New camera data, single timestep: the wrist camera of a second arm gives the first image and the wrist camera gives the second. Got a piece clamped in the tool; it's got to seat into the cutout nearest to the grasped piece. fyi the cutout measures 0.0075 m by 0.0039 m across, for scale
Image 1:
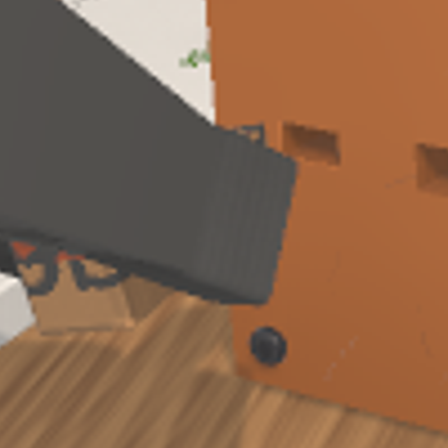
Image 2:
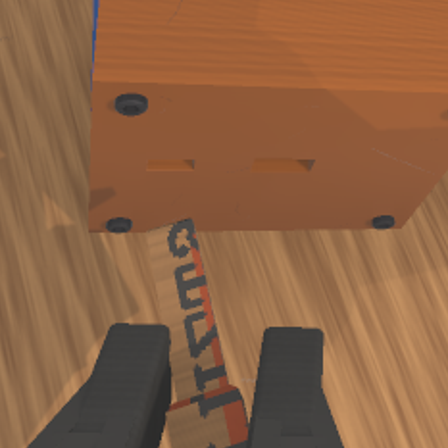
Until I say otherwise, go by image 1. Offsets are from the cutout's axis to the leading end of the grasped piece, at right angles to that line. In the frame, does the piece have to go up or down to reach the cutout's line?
It has to go down in the frame.

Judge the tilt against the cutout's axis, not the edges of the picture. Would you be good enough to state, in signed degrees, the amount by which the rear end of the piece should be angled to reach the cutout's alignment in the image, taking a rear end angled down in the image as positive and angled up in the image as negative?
-6°

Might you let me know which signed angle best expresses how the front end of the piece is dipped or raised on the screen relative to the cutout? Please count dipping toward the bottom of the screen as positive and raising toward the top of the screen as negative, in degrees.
-6°

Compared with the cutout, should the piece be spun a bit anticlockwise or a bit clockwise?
clockwise

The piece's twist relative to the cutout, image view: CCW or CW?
CCW

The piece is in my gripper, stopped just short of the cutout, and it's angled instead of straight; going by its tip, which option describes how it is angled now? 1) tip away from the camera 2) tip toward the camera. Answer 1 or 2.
1

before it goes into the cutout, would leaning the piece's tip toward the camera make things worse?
no

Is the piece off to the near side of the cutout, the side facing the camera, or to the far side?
near

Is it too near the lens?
Yes
